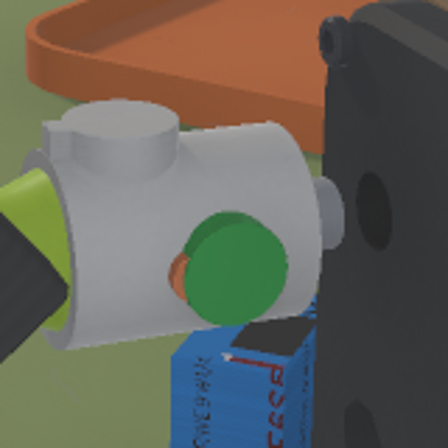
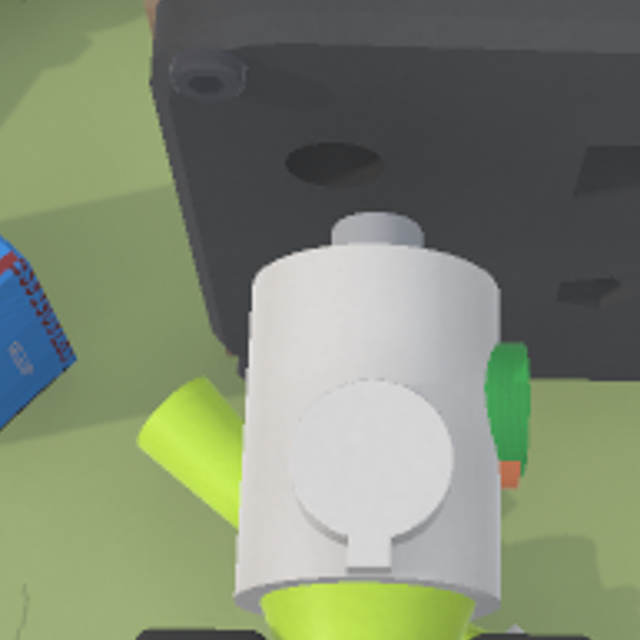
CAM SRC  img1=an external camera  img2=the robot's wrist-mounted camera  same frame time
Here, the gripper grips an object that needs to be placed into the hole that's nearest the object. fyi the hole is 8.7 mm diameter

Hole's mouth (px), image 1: [373, 211]
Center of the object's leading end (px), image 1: [329, 212]
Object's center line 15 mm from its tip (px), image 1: [197, 229]
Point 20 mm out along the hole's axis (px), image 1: [203, 234]
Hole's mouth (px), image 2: [335, 165]
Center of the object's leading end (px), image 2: [377, 230]
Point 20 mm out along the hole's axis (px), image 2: [327, 382]
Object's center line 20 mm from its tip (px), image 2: [371, 460]
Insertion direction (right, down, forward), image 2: [0.01, -0.92, 0.40]
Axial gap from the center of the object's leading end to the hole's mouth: 7.2 mm
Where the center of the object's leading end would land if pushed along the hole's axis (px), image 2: [379, 154]
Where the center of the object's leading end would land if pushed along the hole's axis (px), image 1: [390, 204]
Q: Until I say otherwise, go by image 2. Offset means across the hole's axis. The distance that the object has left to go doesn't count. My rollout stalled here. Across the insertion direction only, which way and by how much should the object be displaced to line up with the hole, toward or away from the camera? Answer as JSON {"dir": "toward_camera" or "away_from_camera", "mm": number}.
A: {"dir": "away_from_camera", "mm": 2.4}
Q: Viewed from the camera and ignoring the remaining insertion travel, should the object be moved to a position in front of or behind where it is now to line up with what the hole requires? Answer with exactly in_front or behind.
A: behind
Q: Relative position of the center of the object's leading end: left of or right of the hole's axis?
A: Right
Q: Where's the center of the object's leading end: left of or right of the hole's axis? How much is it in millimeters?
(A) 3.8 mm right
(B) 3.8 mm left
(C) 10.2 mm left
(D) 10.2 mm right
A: A
